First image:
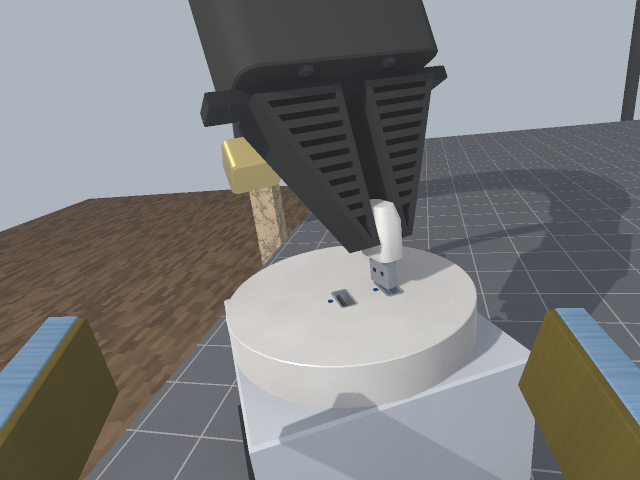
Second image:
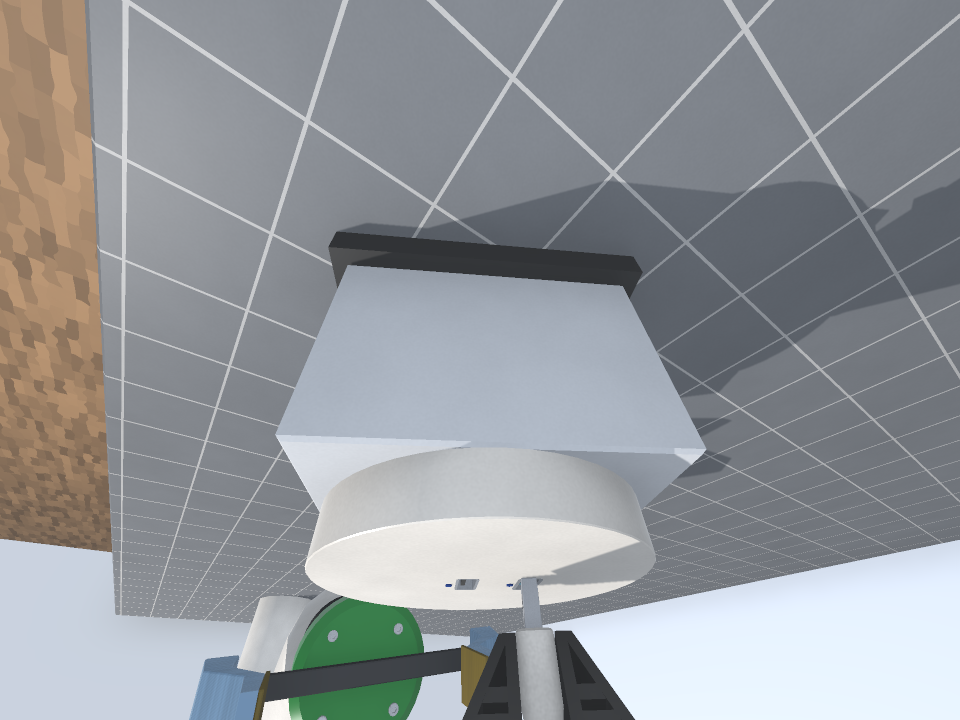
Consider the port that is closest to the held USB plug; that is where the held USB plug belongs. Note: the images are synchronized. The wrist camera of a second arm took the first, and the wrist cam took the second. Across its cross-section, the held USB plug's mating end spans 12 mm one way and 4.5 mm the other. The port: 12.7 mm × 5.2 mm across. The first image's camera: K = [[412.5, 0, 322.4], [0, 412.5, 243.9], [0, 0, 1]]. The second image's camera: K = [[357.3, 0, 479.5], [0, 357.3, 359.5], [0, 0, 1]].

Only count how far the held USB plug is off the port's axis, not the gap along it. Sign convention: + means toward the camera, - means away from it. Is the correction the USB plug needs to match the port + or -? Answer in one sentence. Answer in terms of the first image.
The correction is +.
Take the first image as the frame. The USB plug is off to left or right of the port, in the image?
Left
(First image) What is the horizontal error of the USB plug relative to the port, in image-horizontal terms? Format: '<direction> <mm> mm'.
left 1.6 mm
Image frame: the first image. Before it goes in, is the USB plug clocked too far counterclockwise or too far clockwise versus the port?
counterclockwise
